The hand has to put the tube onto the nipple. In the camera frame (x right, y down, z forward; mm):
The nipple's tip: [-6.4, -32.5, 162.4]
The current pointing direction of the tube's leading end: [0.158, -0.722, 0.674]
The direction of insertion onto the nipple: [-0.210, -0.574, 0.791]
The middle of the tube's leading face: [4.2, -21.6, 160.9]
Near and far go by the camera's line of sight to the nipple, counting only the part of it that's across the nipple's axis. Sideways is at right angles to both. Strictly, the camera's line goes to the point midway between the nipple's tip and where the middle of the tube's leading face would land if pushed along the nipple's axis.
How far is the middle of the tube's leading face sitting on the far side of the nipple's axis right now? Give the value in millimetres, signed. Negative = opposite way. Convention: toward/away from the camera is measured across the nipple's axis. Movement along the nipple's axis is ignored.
10.6
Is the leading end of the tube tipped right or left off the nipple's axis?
right
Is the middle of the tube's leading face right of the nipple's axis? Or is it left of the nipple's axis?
right
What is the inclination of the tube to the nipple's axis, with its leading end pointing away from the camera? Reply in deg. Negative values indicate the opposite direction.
-2
